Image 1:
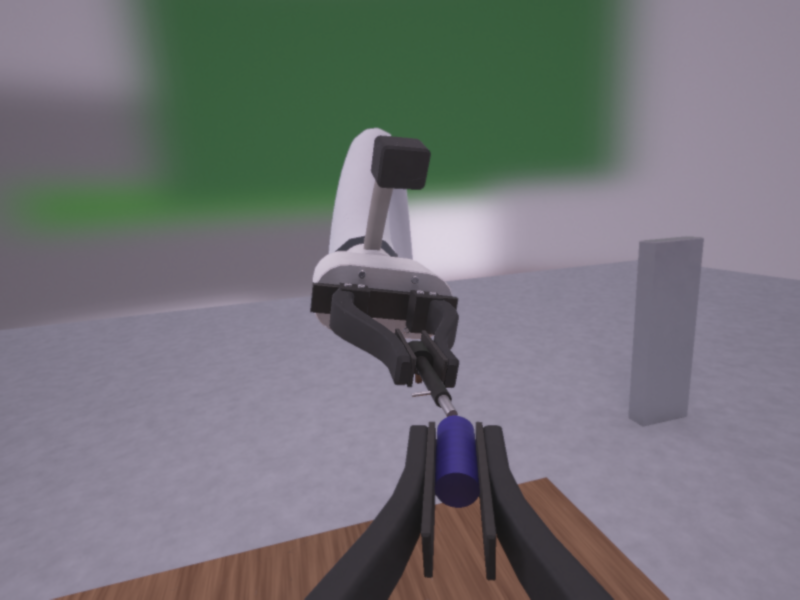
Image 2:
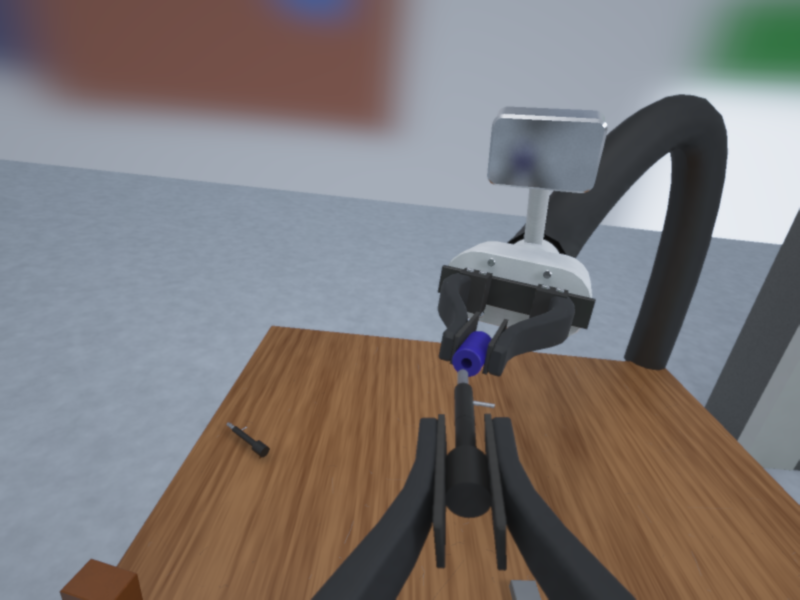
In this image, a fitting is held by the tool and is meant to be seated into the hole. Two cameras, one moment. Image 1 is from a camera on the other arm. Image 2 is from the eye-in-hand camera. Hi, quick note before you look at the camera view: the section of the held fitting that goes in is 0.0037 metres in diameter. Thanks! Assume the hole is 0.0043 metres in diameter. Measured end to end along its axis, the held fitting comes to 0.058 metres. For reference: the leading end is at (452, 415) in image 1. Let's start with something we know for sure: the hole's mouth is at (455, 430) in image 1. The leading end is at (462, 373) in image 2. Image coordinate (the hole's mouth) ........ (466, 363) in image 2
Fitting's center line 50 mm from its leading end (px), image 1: (418, 358)
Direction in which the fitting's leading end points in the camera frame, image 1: [0.19, 0.24, -0.95]
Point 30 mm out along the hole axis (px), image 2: (443, 396)
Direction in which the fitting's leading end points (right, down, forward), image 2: [0.11, -0.36, 0.93]
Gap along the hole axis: 9 mm
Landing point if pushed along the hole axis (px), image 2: (468, 365)
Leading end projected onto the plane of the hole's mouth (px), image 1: (452, 432)

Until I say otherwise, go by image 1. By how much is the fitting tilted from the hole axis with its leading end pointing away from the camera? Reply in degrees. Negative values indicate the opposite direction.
-5

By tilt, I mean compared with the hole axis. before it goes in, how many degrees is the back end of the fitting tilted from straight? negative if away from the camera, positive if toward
-5°

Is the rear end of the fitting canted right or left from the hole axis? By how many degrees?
Left, 17°

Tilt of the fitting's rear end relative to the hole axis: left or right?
Left

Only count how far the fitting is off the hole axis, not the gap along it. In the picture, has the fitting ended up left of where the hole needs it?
Yes
